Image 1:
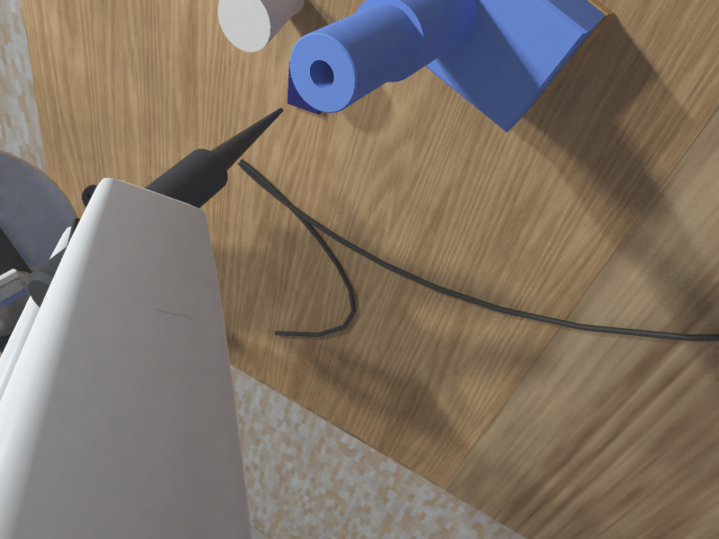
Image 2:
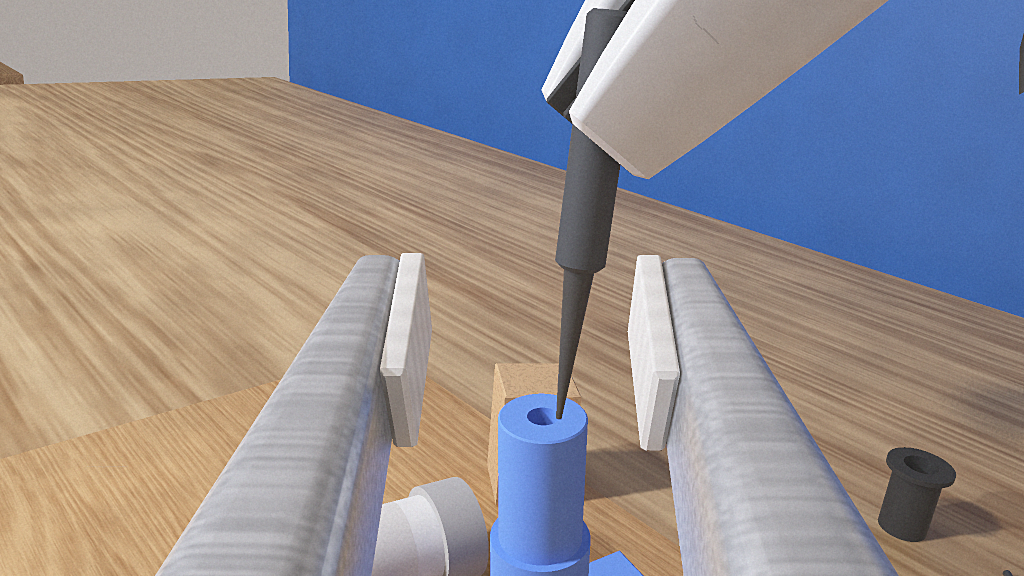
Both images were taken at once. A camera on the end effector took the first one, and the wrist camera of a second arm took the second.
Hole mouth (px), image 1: (321, 74)
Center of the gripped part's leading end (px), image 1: (281, 109)
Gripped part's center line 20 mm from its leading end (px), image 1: (240, 143)
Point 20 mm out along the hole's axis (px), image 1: (273, 100)
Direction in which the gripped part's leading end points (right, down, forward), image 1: [0.38, -0.57, 0.73]
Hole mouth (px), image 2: (543, 416)
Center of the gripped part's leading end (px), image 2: (558, 418)
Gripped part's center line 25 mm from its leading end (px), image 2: (574, 304)
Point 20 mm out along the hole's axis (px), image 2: (544, 336)
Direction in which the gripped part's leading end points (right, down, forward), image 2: [-0.11, 0.95, 0.31]
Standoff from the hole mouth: 7.0 mm
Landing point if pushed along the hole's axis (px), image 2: (557, 446)
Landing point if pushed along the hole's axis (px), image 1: (297, 101)
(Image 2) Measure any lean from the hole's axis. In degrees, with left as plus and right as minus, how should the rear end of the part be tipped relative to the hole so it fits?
+5°
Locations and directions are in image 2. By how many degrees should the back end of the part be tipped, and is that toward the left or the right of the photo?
5°, toward the left.
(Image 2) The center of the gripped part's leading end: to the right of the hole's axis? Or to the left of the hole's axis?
Right
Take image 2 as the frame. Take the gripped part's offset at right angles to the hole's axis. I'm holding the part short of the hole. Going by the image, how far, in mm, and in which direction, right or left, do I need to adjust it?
3.4 mm, left
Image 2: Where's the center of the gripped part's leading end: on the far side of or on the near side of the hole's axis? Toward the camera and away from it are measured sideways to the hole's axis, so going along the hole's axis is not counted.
Near side
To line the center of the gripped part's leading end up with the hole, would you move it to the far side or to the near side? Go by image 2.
Far side
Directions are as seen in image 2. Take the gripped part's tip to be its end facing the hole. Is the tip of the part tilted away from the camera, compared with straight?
No
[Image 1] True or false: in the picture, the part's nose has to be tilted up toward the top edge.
False
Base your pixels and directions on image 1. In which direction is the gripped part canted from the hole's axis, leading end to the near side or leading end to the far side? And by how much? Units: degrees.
6 degrees to the far side
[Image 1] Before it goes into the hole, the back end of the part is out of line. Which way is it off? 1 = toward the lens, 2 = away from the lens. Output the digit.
1
